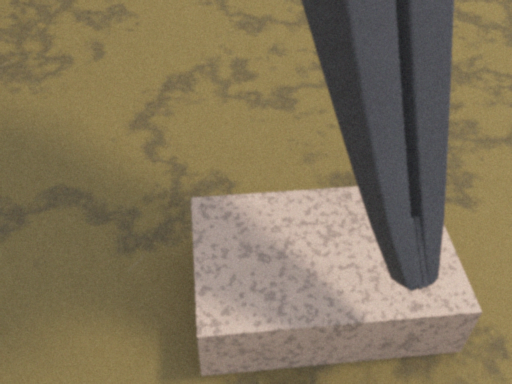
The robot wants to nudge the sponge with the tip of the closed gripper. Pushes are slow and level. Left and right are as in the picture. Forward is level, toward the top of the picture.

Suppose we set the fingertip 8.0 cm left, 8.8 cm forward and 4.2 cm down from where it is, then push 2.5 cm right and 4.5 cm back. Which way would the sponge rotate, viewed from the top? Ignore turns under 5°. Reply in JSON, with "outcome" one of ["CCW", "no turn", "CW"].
{"outcome": "CCW"}
